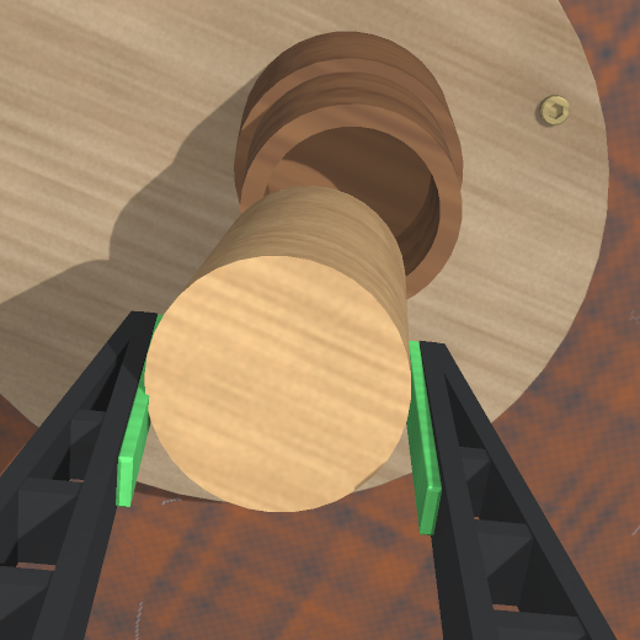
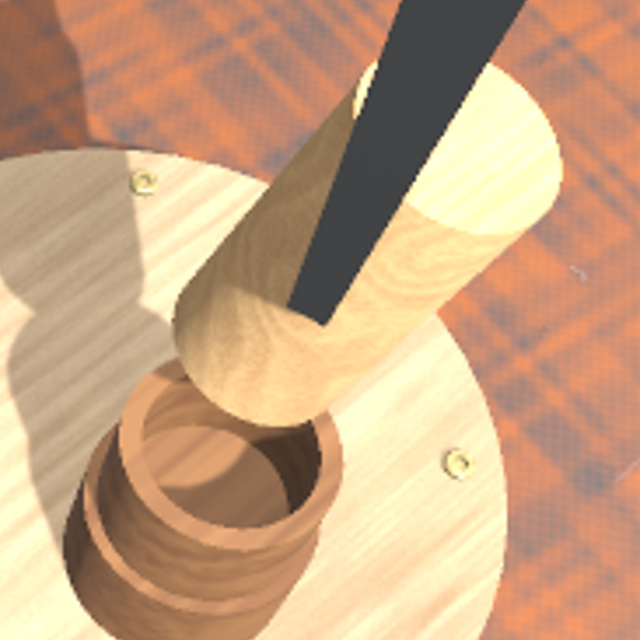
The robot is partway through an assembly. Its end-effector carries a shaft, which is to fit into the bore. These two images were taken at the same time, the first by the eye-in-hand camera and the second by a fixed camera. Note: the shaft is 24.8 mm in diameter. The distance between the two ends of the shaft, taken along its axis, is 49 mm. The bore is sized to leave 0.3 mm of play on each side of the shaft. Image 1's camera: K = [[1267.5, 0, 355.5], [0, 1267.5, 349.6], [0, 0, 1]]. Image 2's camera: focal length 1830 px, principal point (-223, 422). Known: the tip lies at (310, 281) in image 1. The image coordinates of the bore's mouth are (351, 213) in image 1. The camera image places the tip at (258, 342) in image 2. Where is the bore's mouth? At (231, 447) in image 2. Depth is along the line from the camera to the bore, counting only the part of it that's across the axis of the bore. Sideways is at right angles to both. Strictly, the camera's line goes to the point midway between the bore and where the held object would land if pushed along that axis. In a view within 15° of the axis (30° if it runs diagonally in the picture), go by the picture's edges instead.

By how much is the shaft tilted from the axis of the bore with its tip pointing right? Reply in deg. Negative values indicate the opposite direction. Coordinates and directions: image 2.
-11
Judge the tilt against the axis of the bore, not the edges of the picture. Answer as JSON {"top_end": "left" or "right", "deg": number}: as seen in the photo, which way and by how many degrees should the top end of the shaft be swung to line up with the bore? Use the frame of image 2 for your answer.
{"top_end": "left", "deg": 11}
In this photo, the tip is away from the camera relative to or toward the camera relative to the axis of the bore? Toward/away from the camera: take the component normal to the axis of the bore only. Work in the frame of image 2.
away
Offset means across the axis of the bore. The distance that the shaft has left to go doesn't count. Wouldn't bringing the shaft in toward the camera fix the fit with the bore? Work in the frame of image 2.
Yes
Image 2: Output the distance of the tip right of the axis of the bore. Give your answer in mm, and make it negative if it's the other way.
-3.1
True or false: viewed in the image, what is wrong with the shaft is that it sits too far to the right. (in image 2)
False
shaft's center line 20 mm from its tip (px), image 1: (299, 316)
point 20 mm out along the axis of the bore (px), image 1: (354, 266)
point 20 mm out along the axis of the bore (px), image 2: (267, 377)
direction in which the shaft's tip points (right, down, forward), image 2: [-0.22, 0.42, 0.88]
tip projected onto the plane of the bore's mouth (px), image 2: (226, 407)
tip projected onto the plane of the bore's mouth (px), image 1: (311, 231)
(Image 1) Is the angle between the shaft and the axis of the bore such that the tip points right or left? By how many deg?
3° right
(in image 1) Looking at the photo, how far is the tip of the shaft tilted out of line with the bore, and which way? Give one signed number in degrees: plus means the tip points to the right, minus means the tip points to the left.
3°
